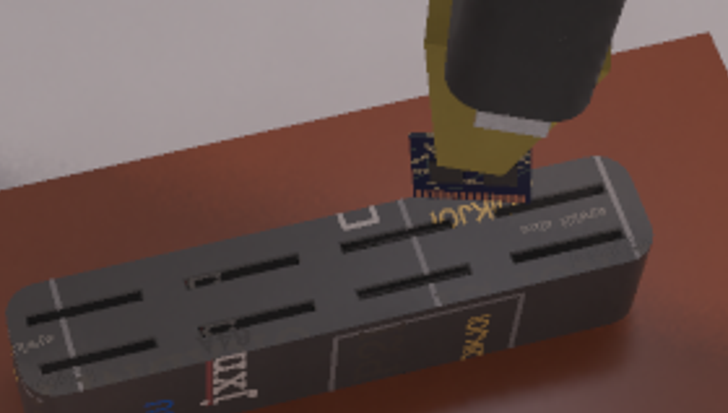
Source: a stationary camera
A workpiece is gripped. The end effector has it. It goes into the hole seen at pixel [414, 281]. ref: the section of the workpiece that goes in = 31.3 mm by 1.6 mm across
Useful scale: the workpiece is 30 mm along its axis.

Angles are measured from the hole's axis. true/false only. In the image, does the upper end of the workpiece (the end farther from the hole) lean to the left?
true
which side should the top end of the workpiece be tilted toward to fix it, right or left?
right
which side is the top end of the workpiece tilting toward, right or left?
left
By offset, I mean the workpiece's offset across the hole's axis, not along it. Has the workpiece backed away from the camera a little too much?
Yes
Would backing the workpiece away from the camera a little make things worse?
Yes
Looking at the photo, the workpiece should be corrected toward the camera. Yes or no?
Yes
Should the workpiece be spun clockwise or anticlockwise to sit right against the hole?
anticlockwise
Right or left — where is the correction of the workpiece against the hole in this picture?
Left
